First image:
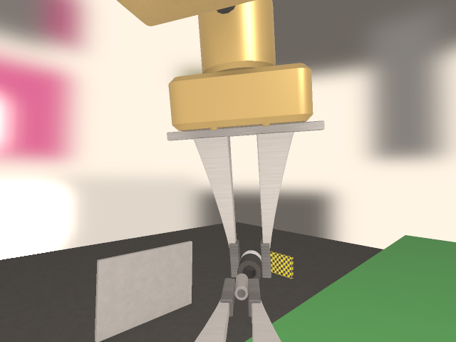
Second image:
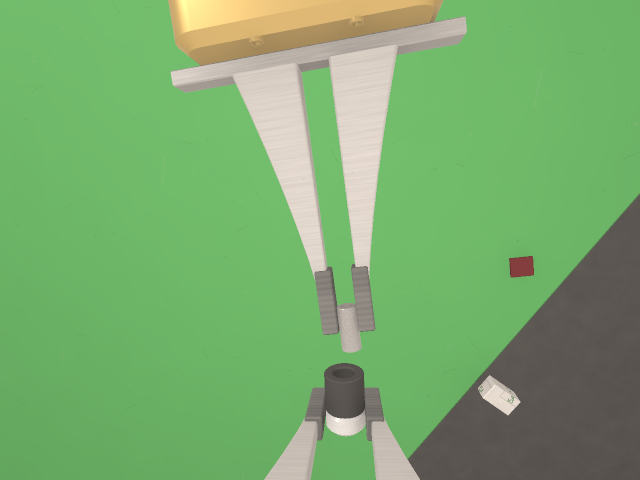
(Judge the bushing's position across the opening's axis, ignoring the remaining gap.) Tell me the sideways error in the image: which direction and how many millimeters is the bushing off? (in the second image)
Right, 3.7 mm

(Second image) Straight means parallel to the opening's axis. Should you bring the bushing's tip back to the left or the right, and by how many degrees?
The left, 5°
